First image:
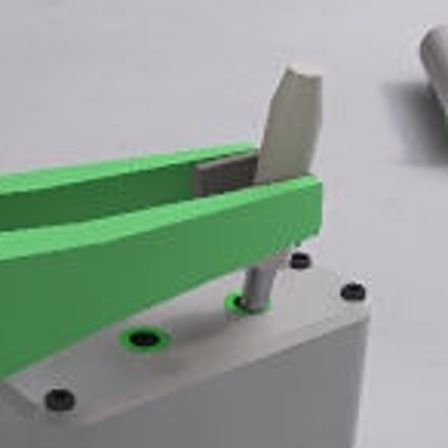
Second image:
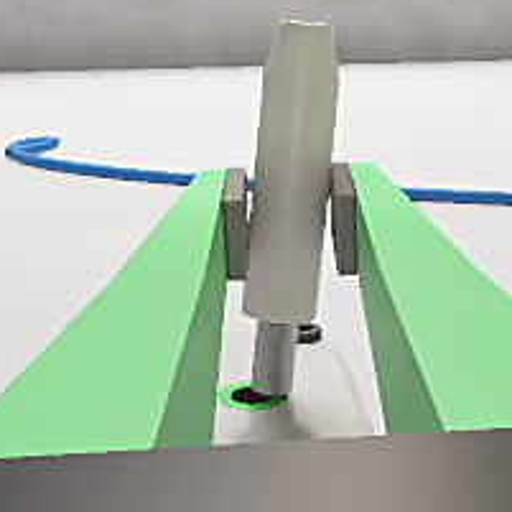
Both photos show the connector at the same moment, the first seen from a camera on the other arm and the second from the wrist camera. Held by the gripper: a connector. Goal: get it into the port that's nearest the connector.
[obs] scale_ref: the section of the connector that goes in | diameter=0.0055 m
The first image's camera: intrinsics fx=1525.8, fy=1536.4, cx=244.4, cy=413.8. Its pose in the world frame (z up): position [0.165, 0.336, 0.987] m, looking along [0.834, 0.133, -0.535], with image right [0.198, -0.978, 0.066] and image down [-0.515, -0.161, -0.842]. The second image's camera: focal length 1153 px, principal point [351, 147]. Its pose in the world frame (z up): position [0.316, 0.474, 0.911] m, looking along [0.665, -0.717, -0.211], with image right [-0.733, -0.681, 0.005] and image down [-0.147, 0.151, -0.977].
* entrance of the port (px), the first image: [248, 302]
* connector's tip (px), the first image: [253, 306]
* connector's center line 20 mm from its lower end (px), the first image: [273, 214]
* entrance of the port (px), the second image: [252, 395]
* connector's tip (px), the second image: [271, 393]
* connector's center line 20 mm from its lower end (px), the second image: [285, 246]
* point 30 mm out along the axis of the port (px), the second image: [249, 175]
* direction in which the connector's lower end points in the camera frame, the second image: [-0.10, 0.99, 0.13]
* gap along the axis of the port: 0.4 mm
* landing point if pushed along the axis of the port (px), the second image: [271, 396]
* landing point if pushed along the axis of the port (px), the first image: [253, 308]
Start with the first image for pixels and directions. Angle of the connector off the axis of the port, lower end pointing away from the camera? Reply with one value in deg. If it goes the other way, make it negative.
2
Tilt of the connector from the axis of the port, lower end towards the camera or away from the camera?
away
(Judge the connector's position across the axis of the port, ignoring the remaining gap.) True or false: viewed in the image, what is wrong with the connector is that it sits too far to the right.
True
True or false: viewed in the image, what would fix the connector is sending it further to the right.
False
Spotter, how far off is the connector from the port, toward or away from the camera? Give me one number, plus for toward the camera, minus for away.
+2.2 mm
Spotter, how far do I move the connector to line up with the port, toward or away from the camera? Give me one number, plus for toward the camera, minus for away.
-2.2 mm
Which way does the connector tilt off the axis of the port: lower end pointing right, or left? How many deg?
7° left
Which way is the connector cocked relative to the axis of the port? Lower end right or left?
left
